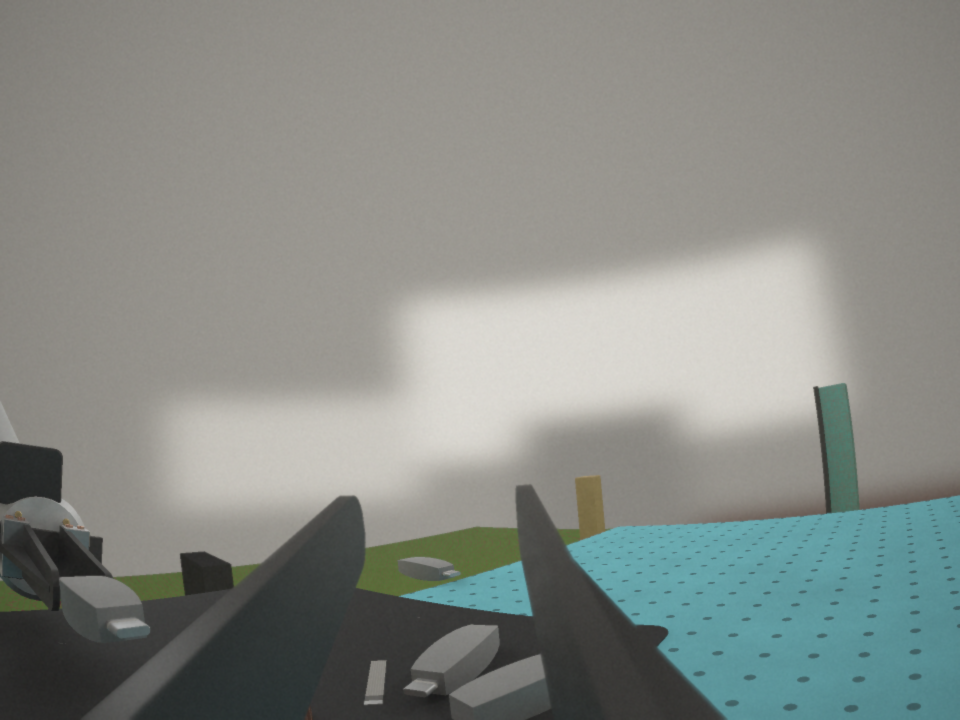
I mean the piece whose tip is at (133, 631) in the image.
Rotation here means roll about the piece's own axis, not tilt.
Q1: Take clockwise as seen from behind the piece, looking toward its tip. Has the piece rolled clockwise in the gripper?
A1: Yes
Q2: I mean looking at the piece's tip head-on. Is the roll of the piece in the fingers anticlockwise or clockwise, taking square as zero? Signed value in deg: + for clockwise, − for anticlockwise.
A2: -7
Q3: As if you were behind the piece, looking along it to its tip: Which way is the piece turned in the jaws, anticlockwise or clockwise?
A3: Clockwise
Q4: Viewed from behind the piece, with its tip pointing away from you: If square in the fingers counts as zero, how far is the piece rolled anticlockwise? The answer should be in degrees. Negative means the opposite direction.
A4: -7
